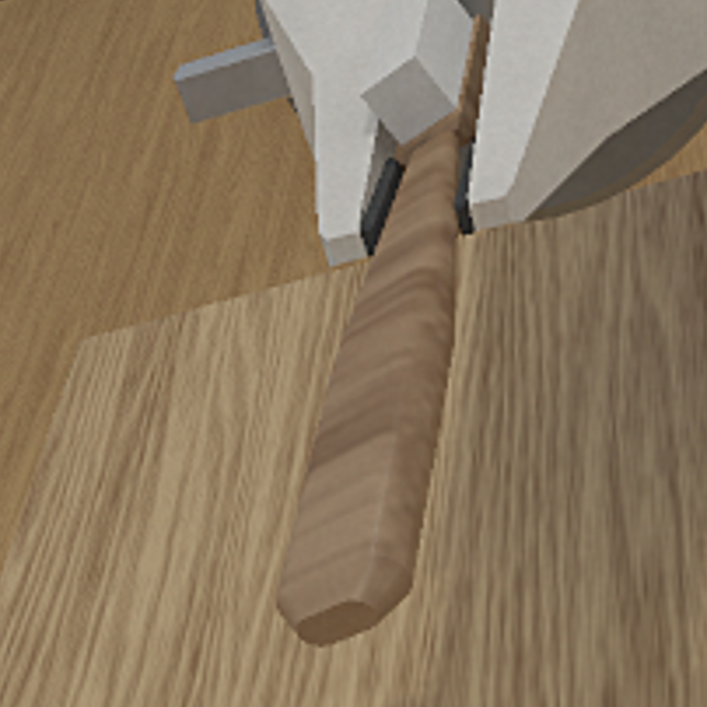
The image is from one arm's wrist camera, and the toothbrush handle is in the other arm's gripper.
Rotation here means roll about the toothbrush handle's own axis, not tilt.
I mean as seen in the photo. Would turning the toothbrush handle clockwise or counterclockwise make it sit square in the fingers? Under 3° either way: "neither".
clockwise

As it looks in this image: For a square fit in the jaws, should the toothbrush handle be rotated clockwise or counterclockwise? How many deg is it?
clockwise, 20°

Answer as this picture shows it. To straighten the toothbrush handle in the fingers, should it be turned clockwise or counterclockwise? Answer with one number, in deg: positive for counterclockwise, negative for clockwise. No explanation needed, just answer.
-20
